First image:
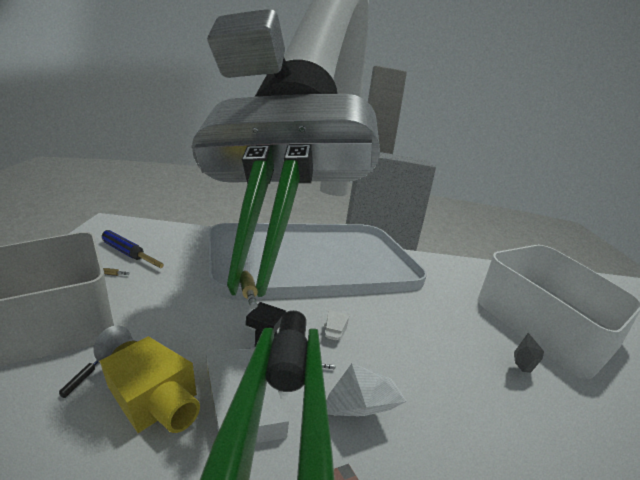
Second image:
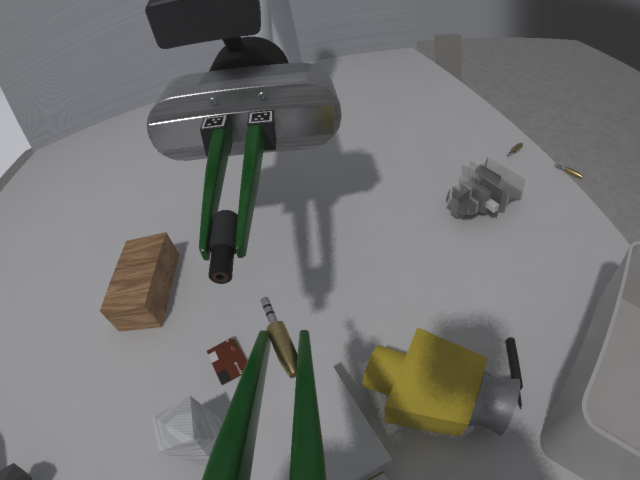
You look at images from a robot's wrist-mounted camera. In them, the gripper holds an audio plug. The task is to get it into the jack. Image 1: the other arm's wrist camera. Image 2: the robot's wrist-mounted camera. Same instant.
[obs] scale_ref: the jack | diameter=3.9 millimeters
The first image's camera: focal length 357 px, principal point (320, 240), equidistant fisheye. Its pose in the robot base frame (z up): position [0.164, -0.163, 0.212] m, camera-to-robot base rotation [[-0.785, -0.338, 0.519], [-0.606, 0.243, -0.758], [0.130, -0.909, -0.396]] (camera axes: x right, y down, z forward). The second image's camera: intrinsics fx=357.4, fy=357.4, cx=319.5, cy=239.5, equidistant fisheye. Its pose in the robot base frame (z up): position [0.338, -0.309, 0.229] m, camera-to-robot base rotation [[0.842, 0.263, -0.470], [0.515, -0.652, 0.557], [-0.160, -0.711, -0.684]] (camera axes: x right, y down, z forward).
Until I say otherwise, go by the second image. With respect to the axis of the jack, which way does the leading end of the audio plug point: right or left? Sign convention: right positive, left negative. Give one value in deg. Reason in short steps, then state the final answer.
Leading end at (264, 298)
30 mm back along its center line: (290, 361)
If it were straight, that would be at (265, 366)
The difference has a component of 24.6 px right
At about 2.76 px/mm, that's 24.6 / 2.76 = 8.9 mm
Its tail end leans asin(8.9 / 30) = 17° that way, so its leading end points left
Answer: -17

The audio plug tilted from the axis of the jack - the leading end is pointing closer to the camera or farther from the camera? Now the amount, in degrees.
farther, 4 degrees

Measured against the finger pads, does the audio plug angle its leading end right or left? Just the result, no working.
left
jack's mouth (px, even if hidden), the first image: (293, 320)
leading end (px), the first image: (253, 306)
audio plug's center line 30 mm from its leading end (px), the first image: (246, 278)
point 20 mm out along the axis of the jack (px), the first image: (297, 297)
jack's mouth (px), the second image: (220, 277)
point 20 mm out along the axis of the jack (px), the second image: (216, 317)
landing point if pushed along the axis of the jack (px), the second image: (264, 274)
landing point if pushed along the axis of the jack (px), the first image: (248, 320)
